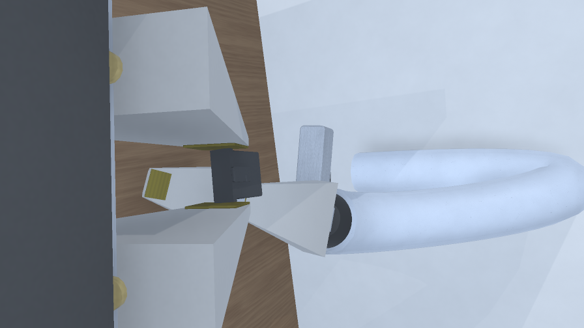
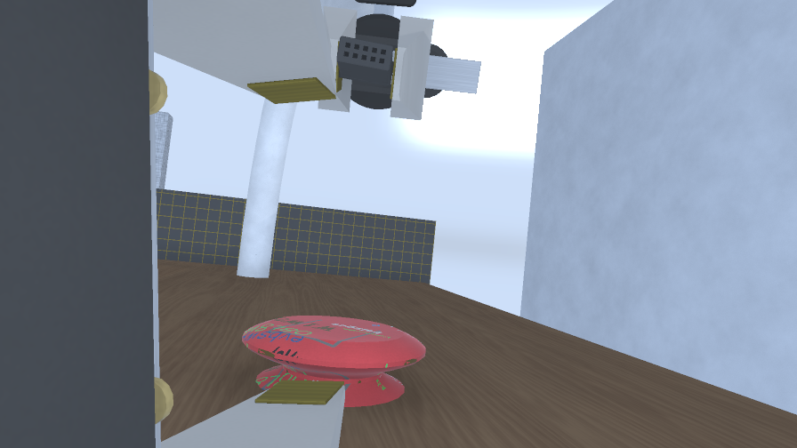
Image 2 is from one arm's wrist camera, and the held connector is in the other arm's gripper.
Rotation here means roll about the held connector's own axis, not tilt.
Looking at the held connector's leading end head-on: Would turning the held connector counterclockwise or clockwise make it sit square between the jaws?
Counterclockwise
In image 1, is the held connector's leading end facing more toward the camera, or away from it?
Away
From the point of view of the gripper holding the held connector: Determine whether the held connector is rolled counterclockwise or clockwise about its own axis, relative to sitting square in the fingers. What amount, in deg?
Counterclockwise, 4°
